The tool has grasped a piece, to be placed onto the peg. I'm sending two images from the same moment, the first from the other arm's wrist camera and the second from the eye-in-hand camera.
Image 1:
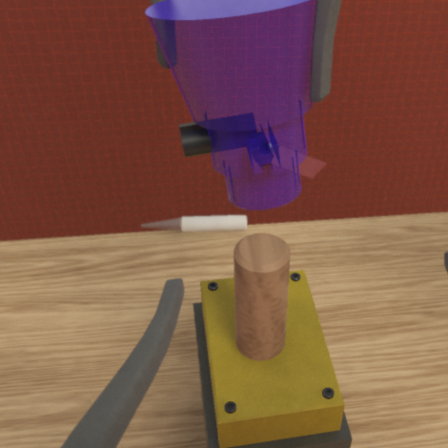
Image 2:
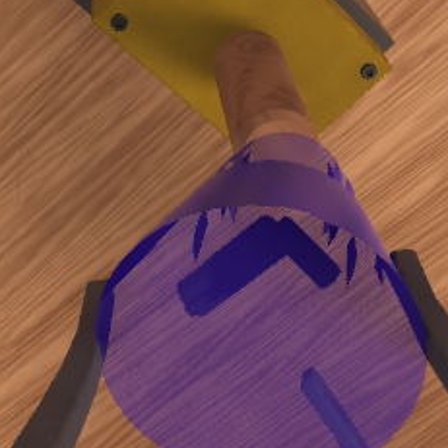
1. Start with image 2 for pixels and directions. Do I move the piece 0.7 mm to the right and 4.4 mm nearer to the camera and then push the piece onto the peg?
Not yet. That move goes the wrong way. Tilt the piece's back end 12° to the right and 9° further from the camera, pivoting on its leading end. Move the piece 0.7 mm to the right and 4.4 mm further from the camera. Then slide it straight on.
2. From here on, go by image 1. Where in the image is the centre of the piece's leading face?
(265, 192)
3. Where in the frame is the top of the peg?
(262, 248)
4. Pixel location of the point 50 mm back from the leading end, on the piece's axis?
(244, 47)
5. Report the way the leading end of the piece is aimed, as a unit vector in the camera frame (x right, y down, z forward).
[0.11, 0.85, 0.51]
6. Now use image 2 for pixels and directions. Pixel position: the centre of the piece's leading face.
(285, 184)
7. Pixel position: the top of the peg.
(277, 151)
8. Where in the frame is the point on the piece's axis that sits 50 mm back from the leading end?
(264, 306)
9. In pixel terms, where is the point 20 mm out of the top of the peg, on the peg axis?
(291, 193)
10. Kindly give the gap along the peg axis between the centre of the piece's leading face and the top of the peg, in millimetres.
22.4 mm
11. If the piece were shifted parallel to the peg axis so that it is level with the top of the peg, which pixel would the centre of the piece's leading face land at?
(270, 137)
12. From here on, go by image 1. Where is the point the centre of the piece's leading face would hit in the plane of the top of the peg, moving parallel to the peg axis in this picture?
(264, 240)
